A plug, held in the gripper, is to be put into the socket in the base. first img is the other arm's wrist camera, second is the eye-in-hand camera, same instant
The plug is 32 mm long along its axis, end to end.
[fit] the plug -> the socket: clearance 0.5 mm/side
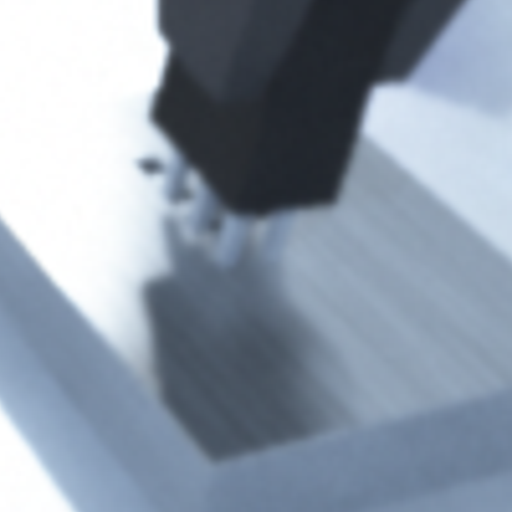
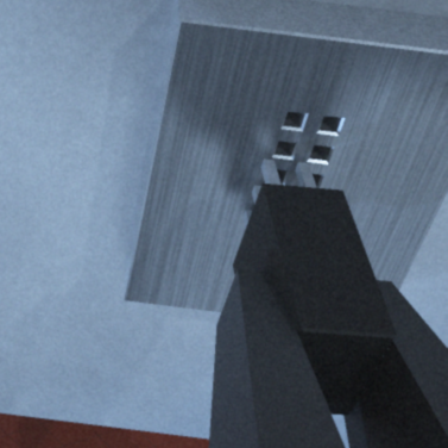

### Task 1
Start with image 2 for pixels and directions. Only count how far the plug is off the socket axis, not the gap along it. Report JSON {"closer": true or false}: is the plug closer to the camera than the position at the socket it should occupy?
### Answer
{"closer": false}
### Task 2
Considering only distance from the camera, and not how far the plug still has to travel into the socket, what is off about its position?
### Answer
It is too far from the camera
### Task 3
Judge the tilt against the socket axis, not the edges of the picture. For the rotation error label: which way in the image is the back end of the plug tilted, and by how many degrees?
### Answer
Right, 3°
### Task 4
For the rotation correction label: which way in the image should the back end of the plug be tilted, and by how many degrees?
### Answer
Left, 3°
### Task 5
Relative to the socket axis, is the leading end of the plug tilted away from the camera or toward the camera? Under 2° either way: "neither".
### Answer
Toward
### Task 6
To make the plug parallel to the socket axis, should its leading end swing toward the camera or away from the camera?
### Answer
Away
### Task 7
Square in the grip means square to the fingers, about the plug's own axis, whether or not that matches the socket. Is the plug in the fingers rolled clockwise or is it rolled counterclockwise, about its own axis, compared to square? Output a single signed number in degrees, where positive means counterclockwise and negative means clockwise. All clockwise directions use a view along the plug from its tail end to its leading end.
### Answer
0
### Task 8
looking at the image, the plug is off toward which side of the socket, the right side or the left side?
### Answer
the left side
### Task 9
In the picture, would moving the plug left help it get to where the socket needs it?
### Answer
No
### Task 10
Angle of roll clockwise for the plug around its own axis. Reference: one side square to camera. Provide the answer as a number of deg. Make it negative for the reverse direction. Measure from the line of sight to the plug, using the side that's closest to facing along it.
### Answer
27
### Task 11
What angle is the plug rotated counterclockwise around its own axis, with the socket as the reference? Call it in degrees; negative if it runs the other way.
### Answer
-1
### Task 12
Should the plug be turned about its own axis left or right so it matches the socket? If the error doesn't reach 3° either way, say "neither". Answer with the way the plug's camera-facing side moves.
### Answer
neither
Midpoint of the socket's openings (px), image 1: (200, 188)
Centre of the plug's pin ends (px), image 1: (219, 226)
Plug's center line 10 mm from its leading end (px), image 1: (244, 141)
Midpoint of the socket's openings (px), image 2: (302, 152)
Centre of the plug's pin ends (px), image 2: (274, 191)
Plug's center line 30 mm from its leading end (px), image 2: (322, 361)
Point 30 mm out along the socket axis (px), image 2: (341, 309)
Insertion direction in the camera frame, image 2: [0.08, -0.60, 0.79]
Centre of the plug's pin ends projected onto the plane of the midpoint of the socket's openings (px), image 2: (274, 188)
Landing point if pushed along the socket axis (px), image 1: (218, 232)
